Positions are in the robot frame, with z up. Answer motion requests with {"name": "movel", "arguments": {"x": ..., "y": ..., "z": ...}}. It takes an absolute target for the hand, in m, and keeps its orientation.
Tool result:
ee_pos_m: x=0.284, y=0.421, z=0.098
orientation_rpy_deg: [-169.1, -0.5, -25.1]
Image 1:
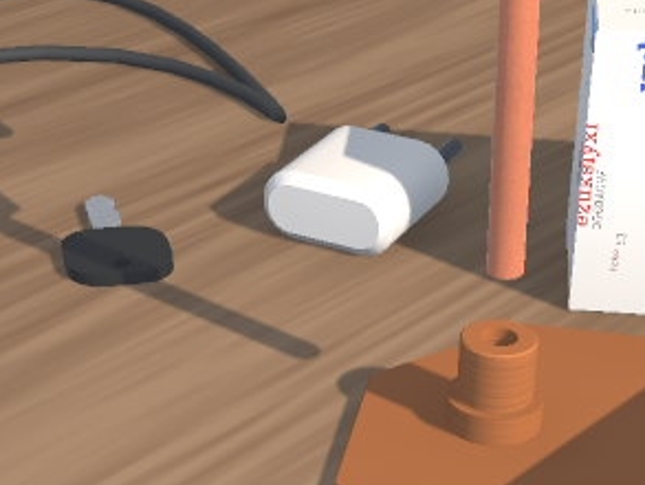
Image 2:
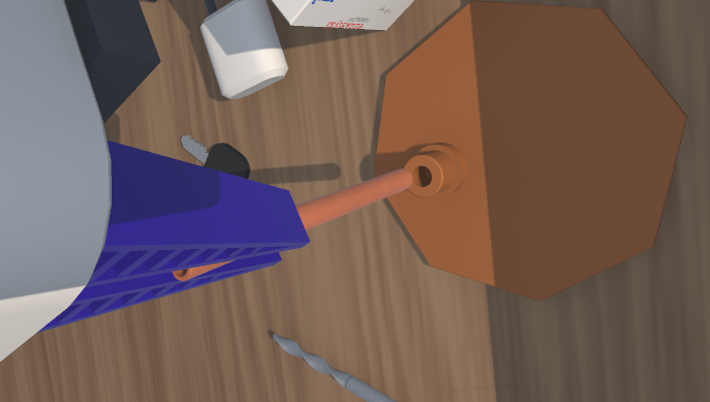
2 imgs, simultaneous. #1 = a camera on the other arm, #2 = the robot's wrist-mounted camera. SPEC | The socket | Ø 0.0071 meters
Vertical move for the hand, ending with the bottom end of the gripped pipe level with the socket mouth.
{"name": "movel", "arguments": {"x": 0.284, "y": 0.421, "z": 0.085}}

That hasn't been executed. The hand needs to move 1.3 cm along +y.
{"name": "movel", "arguments": {"x": 0.284, "y": 0.434, "z": 0.098}}
